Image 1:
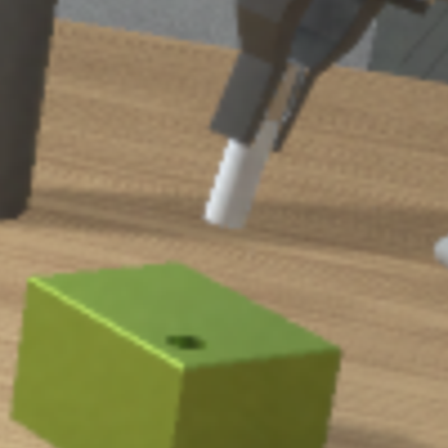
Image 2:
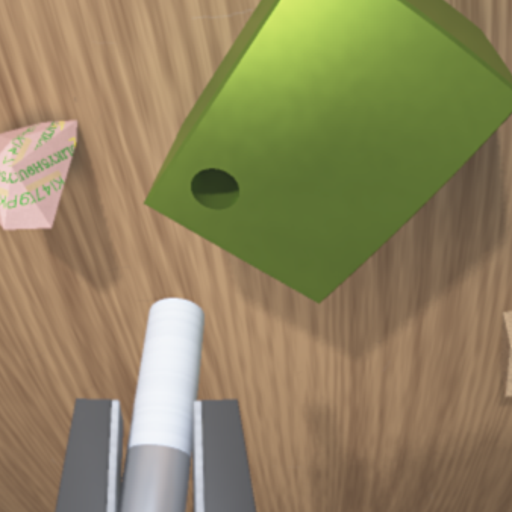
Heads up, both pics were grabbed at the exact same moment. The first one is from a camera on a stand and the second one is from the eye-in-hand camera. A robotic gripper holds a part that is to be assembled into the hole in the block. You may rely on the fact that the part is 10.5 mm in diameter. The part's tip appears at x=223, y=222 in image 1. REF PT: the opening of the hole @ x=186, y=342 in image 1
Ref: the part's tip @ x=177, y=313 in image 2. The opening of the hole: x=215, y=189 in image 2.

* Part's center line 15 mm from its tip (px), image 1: x=242, y=167
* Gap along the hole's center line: 34 mm
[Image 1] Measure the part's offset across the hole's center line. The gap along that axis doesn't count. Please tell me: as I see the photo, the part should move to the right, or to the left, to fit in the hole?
To the left
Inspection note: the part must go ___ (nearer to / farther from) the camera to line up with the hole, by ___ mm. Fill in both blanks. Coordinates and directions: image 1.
Farther from, 2 mm
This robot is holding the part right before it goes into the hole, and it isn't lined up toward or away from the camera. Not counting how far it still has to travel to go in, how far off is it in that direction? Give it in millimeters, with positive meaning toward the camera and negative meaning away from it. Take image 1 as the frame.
+2 mm
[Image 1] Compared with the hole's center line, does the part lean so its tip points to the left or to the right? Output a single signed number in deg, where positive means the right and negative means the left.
-9
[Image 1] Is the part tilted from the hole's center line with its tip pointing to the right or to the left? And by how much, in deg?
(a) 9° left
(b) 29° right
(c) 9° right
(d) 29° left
a
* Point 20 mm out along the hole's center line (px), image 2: x=196, y=245
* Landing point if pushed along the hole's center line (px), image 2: x=212, y=206
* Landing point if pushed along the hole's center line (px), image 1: x=203, y=348
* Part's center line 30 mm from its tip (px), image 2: x=157, y=462
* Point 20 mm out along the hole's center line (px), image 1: x=198, y=270
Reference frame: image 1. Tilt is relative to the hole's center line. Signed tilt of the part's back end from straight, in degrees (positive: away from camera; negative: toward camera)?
+5°
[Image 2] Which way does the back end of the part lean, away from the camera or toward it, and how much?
Away from the camera, 5 degrees.
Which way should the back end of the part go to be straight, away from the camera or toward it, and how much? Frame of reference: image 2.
Toward the camera, 5 degrees.
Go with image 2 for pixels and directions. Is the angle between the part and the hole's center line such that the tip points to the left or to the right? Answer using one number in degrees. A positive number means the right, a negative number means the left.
-9
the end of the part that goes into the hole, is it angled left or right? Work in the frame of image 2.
left
